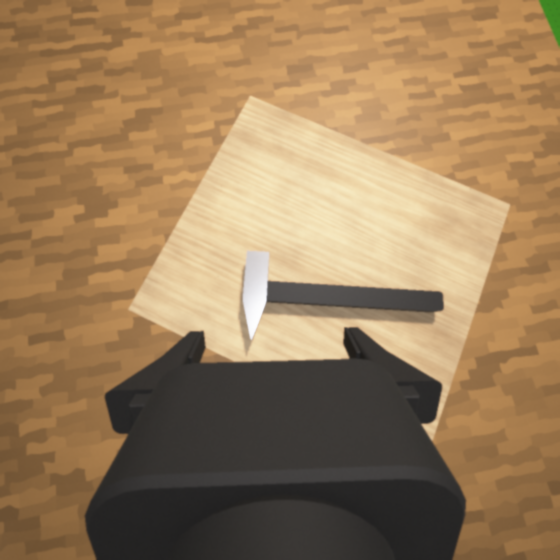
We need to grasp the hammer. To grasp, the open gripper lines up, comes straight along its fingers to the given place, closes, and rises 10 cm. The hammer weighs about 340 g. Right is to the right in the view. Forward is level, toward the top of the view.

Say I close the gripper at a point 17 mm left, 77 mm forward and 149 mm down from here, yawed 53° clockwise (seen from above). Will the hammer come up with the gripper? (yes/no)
no
